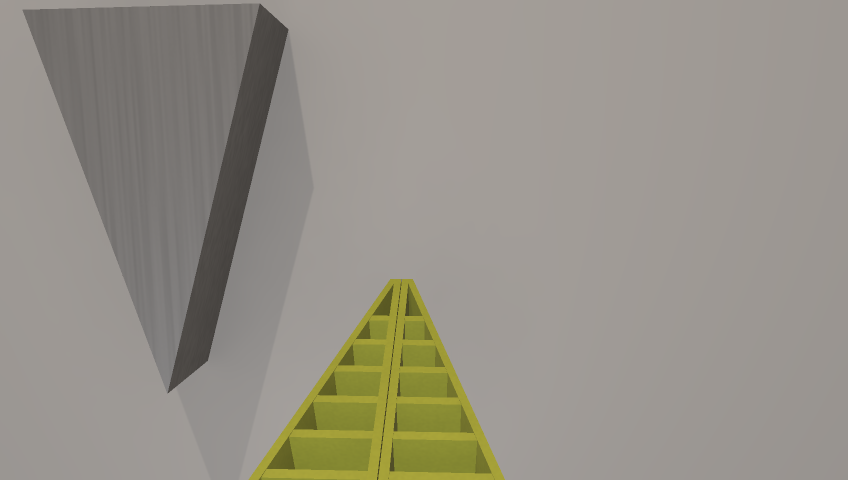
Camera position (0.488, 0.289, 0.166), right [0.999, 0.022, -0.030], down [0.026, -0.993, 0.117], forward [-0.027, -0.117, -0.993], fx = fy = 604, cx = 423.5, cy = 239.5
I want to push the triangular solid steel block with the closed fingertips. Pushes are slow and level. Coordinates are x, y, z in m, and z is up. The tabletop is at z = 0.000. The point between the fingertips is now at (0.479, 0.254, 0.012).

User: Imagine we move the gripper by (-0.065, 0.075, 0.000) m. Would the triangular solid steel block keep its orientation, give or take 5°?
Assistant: No
